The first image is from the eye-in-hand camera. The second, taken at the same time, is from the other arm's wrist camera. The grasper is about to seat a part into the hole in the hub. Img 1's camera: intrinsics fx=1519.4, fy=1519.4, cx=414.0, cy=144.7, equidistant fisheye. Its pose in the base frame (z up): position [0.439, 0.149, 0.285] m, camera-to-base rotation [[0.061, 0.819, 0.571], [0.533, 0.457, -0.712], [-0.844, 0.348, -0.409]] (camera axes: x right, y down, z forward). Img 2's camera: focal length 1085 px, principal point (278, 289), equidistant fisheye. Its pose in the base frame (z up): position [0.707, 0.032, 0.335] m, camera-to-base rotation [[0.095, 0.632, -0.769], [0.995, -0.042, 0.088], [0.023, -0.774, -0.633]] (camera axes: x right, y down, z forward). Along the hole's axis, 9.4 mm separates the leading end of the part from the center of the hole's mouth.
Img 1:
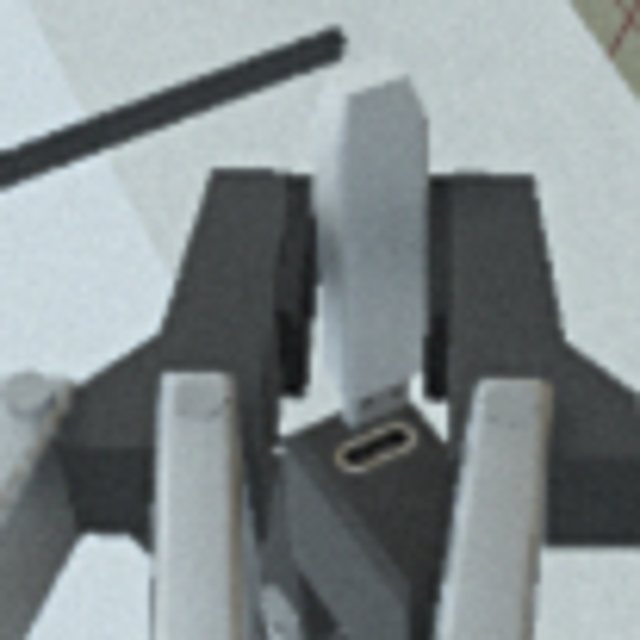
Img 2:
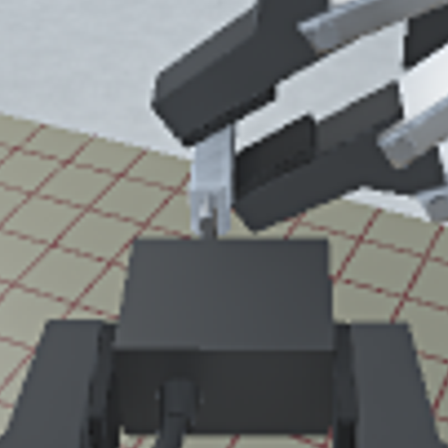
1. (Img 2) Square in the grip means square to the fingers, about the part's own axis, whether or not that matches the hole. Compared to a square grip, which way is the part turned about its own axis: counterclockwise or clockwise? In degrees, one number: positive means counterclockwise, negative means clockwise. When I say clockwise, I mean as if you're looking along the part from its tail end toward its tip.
+31.0
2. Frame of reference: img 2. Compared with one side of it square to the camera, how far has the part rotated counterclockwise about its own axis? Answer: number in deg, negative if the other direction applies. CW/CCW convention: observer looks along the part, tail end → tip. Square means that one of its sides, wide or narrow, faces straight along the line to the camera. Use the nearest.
-8.0
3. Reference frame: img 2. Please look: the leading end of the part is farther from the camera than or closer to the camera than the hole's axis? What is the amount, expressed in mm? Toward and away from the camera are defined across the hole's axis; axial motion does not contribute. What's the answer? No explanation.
Closer, 1.1 mm
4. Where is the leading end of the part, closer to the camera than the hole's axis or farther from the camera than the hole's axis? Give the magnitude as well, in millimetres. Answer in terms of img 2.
Closer, 1.1 mm
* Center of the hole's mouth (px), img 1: (376, 447)
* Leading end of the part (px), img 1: (376, 409)
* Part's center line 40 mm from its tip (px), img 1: (369, 140)
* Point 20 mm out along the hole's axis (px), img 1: (373, 333)
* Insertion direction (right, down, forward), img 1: [0.00, 0.77, 0.63]
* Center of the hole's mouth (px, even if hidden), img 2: (192, 275)
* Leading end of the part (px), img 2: (207, 236)
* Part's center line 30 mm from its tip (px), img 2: (215, 143)
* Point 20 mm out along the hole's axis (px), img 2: (199, 204)
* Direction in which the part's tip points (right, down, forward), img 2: [0.00, 0.62, -0.78]
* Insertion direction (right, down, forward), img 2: [0.00, 0.62, -0.78]
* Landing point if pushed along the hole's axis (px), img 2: (203, 270)
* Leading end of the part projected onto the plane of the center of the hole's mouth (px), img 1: (378, 460)
